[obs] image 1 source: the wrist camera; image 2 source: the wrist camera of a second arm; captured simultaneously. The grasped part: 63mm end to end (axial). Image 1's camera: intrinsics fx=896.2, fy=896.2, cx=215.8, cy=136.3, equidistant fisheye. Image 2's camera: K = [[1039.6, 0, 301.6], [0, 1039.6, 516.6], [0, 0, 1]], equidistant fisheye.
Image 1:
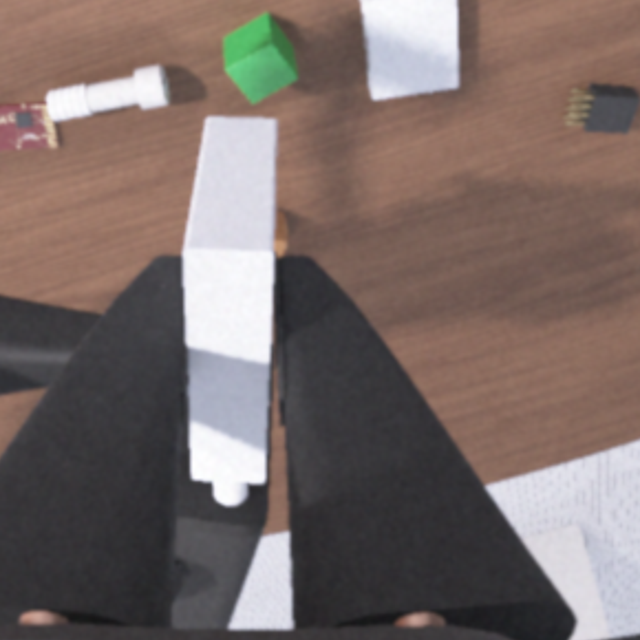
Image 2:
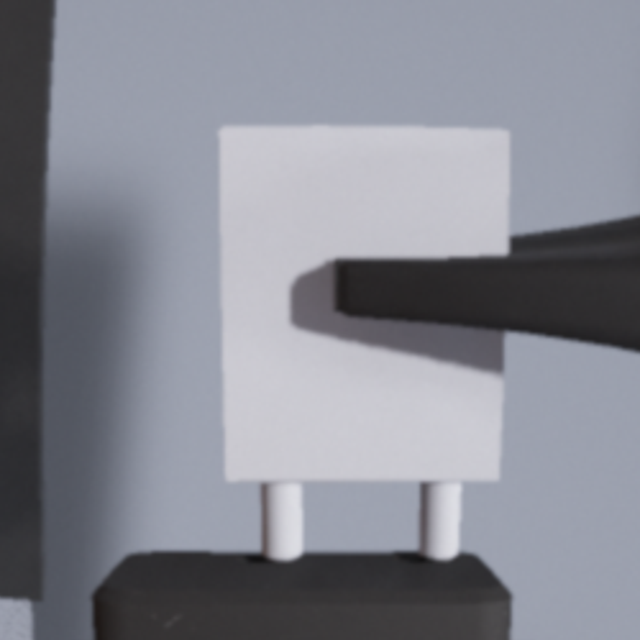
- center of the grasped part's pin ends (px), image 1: [234, 447]
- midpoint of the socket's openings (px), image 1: [236, 436]
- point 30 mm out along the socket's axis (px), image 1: [264, 329]
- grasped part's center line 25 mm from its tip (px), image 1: [235, 357]
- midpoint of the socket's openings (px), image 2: [337, 558]
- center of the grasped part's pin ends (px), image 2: [359, 554]
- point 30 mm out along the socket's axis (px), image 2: [338, 361]
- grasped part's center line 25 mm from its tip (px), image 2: [361, 394]
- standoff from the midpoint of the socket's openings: 1 mm
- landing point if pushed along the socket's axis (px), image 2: [359, 558]
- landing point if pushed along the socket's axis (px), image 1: [234, 448]
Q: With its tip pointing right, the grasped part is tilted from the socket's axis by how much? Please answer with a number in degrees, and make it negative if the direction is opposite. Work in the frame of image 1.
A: 9
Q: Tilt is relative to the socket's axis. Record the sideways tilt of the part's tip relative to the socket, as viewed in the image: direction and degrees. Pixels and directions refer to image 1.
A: Right, 9°
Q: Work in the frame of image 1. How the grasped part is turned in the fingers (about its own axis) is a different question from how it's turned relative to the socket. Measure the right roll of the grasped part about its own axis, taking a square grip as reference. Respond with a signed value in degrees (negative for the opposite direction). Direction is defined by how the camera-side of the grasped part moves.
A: -3
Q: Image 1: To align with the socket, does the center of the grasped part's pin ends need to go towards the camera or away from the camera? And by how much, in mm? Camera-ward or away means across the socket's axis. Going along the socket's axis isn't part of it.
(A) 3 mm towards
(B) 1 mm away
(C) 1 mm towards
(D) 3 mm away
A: D
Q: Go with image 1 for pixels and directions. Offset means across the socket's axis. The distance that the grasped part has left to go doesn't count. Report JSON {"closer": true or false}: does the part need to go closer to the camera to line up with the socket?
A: {"closer": false}
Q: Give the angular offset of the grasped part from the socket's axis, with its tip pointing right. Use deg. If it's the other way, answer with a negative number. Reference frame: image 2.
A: 0
